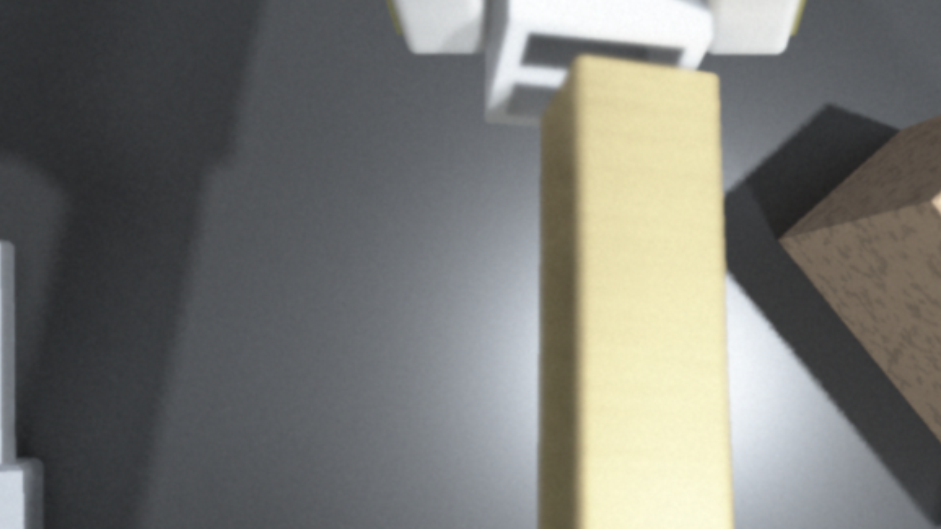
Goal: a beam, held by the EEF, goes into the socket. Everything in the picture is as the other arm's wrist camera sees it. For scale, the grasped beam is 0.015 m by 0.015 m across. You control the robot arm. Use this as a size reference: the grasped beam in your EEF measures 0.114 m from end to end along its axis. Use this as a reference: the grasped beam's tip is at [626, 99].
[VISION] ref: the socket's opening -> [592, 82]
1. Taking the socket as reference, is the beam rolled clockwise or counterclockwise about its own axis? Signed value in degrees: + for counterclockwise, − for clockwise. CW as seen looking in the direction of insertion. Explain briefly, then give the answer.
Across its tip, its midline runs from [556, 89] to [695, 108]
Matched to the socket, that would run from [555, 92] to [697, 105]
So it's rolled about 5° clockwise
Answer: -5
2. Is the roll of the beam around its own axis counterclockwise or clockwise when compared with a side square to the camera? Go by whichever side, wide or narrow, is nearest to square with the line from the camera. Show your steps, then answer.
Across its tip, its midline runs from [556, 89] to [695, 108]
Square to the camera, that would run from [554, 100] to [699, 97]
So it's rolled about 18° clockwise
Answer: Clockwise
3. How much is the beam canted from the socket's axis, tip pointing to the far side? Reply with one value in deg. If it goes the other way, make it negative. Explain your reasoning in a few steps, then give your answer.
If it were straight, the beam would be seen about 59° from end-on
It's seen about 63° from end-on
Its back end leans 63 - 59 = 4° to the far side, so its tip points to the near side
Answer: -4
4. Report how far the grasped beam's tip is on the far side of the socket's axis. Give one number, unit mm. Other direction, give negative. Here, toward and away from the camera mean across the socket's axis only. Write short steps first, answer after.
Tip at [626, 99], socket at [592, 82]
Gap along the axis ≈ 0.7 mm
Pushed straight in, it lands at [626, 93]
Its miss has a component of 12.2 px to the far side
Scale that way ≈ 5.18 px/mm
Offset = 12.2 / 5.18 = 2.4 mm
Answer: 2.4
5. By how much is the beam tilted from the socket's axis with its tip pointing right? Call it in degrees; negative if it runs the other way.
1
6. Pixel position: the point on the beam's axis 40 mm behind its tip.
[631, 481]
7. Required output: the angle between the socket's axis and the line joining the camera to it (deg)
58°
